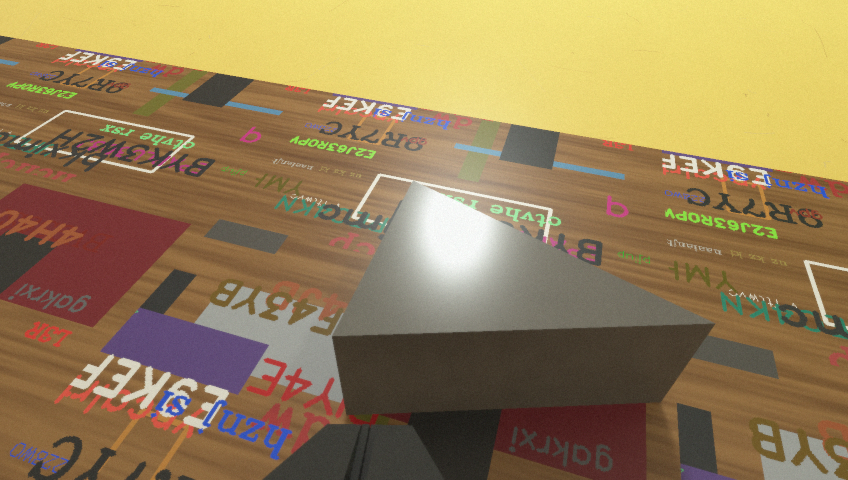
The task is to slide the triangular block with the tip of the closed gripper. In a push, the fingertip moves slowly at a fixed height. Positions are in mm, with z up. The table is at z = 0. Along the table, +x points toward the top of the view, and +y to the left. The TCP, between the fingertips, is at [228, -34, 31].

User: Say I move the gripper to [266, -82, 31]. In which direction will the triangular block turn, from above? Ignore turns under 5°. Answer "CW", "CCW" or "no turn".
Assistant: CCW
